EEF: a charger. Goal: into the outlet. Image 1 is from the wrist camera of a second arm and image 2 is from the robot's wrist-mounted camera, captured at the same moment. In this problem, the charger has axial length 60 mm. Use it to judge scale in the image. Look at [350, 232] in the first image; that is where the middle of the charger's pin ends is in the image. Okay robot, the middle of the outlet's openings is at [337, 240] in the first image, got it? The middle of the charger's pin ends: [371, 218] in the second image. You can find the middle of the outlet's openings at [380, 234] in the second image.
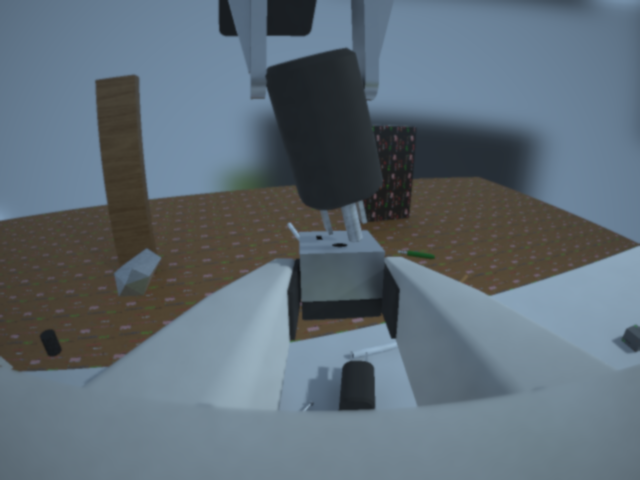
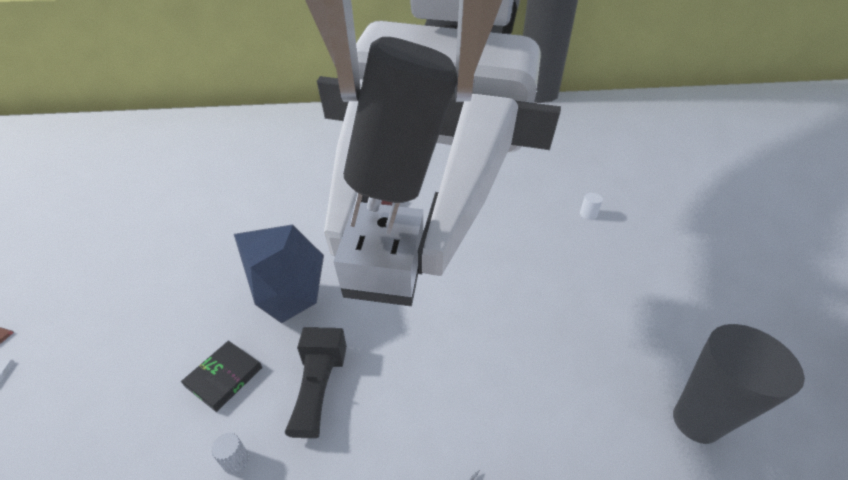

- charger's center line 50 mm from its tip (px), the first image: [314, 88]
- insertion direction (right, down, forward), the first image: [0.01, 0.97, 0.26]
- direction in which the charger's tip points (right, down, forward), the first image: [0.24, 0.83, 0.50]
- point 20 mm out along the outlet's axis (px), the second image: [376, 194]
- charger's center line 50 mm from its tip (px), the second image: [407, 86]
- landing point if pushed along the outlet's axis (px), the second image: [372, 225]
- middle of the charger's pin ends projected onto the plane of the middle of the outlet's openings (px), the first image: [350, 243]
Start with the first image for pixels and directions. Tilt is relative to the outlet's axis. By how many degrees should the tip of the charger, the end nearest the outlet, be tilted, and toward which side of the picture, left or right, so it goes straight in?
12° to the left
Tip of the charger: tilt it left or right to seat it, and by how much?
Left by 12°
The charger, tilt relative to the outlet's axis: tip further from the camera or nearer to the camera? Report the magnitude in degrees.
further, 17°
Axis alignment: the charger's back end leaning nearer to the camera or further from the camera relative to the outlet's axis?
nearer
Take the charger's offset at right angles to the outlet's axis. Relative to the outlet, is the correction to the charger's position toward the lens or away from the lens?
Away from the lens
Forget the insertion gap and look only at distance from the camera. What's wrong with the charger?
Too close to the camera.
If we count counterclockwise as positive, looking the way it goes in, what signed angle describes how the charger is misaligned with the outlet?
9°
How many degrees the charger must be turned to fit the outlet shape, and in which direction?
9° clockwise
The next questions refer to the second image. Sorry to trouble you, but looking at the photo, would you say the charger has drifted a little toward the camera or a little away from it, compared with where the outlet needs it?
away
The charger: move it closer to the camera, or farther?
Closer
